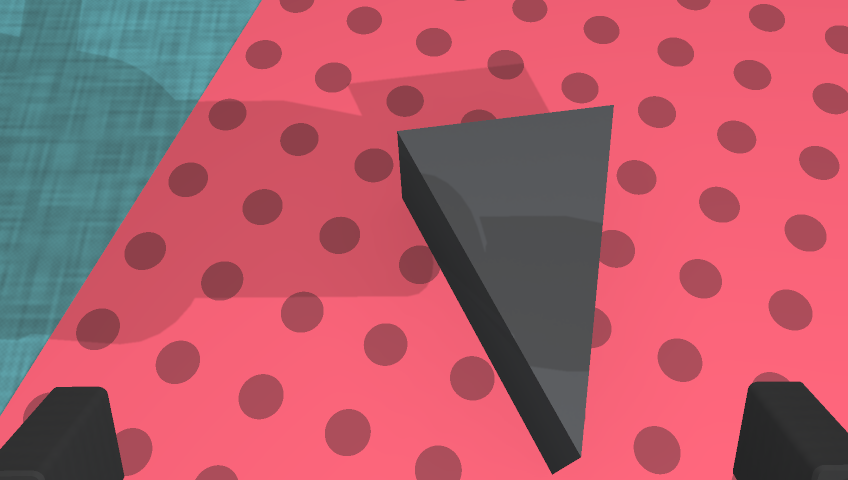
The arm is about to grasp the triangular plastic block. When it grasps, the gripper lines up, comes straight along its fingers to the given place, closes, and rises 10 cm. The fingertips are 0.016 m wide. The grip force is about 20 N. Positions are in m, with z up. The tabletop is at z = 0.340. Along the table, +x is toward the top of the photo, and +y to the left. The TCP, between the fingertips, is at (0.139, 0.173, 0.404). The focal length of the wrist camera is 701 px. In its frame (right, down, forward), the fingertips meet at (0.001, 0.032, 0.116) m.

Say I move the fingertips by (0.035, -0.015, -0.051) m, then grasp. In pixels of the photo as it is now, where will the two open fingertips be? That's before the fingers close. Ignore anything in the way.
(284, 321) and (693, 317)

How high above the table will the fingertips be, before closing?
0.014 m

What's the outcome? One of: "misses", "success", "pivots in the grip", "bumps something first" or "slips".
success

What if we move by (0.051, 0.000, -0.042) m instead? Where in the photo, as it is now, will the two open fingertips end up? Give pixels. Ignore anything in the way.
(221, 247) and (634, 244)

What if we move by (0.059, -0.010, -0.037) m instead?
(259, 212) and (675, 209)
